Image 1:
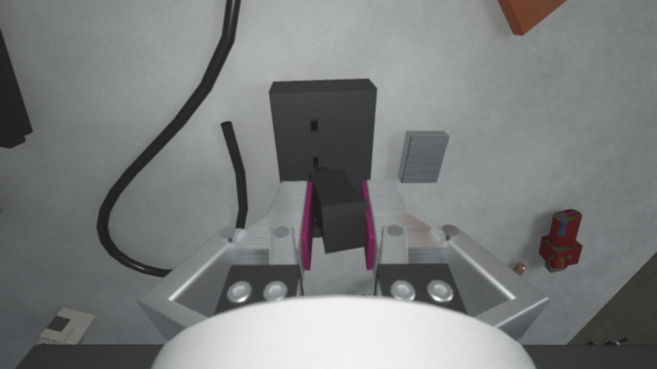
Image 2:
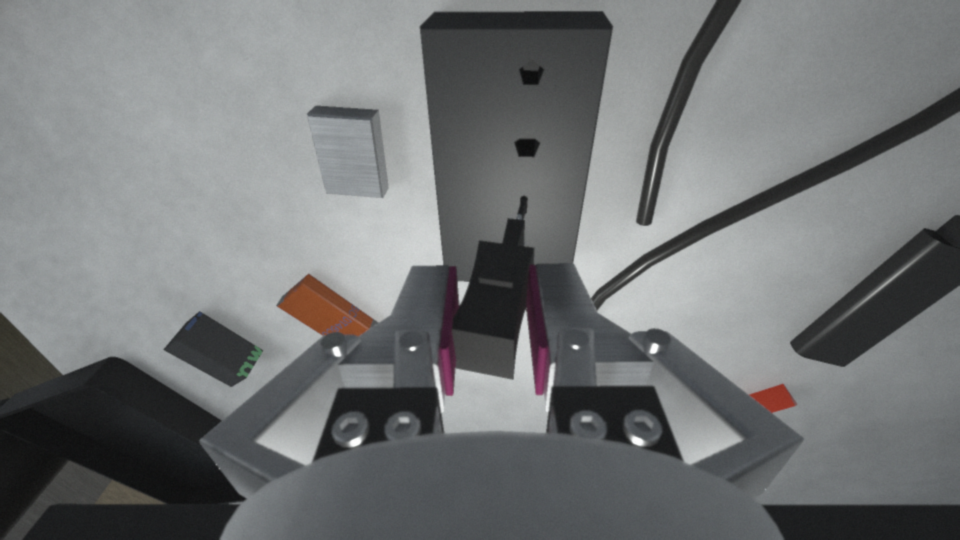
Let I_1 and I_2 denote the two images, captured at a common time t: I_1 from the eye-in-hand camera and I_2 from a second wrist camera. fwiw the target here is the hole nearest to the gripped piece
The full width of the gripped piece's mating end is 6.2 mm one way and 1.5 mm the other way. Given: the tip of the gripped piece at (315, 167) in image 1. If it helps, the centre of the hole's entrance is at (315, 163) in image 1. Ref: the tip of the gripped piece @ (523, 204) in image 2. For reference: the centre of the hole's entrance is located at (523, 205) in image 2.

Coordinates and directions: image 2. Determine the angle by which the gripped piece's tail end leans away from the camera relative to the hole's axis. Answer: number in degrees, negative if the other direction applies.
7.4

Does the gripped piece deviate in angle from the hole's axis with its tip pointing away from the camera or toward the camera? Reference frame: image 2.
toward

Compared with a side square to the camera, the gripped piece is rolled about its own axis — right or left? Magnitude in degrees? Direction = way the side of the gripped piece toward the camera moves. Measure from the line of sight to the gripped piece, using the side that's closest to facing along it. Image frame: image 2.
left, 10.7°

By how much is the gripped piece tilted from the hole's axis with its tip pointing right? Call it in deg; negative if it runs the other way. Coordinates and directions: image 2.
8.6

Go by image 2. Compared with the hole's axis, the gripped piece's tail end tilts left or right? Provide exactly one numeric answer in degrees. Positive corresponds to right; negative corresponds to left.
-8.6

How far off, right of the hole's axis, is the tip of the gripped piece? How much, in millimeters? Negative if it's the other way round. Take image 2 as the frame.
0.1

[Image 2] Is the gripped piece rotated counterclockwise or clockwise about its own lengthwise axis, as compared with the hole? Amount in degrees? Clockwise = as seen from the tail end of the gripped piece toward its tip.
counterclockwise, 1.0°

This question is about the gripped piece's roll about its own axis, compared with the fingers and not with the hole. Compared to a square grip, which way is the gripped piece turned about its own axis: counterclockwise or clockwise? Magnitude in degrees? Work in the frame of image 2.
counterclockwise, 1.4°

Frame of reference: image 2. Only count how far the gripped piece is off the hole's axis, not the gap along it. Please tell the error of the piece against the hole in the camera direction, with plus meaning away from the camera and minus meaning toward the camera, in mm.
-1.5 mm

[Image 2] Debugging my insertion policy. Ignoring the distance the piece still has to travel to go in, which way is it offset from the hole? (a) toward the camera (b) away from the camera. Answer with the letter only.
a
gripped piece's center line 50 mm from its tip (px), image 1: (342, 220)
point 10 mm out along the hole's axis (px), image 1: (316, 173)
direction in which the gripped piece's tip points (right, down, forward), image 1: [-0.21, -0.40, 0.89]
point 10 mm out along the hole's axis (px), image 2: (522, 223)
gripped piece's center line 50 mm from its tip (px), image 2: (487, 338)
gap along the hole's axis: 1.8 mm
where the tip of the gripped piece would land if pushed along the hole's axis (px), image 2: (524, 201)
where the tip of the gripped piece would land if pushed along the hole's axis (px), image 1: (315, 165)

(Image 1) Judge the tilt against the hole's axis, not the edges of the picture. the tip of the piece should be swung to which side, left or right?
right

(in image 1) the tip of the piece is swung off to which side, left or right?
left
